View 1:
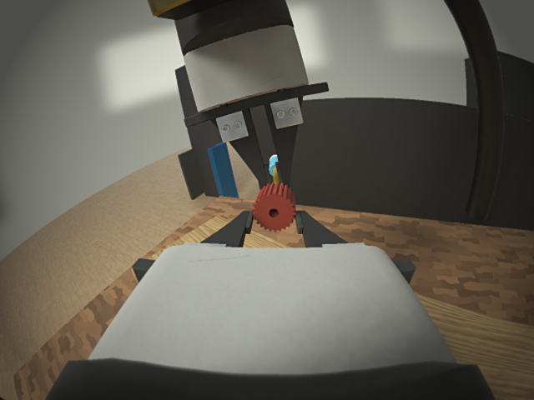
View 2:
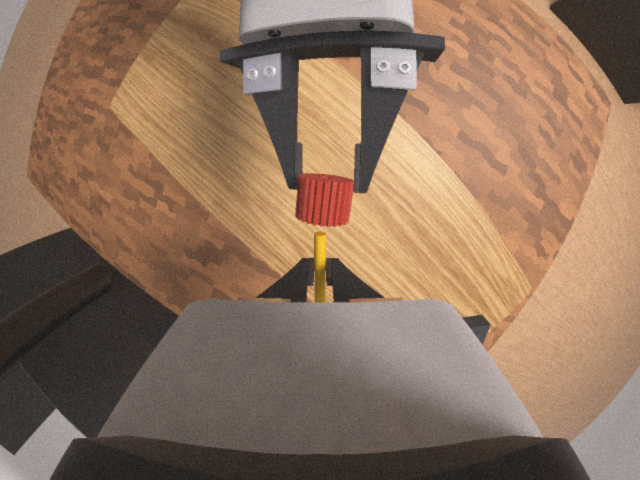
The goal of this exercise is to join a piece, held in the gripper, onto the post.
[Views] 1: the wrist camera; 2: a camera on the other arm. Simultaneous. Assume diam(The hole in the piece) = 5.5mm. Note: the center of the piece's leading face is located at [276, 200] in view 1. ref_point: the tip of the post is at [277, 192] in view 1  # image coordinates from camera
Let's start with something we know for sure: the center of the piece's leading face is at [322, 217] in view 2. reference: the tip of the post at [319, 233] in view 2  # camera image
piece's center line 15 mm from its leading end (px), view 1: [274, 211]
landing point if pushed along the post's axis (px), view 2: [322, 231]
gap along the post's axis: 6 mm
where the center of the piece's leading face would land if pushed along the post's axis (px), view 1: [276, 196]
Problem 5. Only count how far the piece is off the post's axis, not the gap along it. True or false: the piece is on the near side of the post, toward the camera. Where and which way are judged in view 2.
False
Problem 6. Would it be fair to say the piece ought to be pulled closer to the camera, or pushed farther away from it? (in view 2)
pulled
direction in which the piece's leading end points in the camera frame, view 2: [-0.10, 0.92, 0.37]
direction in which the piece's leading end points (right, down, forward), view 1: [0.13, -0.39, 0.91]
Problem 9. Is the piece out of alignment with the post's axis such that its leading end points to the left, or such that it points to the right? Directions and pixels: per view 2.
left
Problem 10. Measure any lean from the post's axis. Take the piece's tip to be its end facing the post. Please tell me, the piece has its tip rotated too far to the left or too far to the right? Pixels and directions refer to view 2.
Too far to the left.
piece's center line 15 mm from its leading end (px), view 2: [325, 183]
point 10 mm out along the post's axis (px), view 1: [277, 198]
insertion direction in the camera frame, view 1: [0.03, -0.35, 0.94]
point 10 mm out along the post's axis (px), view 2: [319, 211]
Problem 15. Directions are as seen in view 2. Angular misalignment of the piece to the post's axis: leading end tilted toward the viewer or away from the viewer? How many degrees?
toward, 1°
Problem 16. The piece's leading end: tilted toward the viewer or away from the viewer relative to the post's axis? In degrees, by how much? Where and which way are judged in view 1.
toward, 2°
